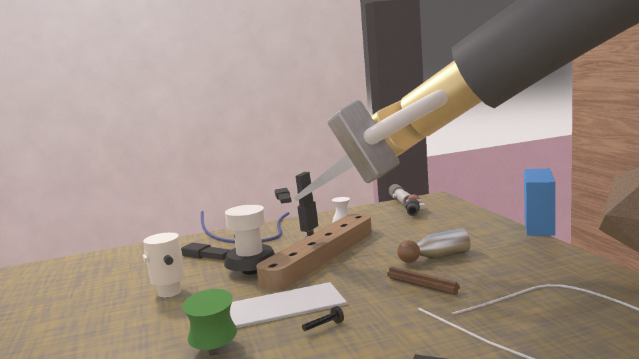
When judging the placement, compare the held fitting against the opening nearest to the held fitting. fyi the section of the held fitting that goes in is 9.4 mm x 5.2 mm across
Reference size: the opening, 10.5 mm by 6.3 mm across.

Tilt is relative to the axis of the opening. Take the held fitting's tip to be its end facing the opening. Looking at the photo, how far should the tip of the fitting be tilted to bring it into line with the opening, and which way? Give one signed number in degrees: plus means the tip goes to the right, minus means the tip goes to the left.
-2°
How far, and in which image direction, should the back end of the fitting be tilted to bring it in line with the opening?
2° to the right
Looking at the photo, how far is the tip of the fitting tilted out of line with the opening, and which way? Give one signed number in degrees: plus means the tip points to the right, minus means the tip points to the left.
2°
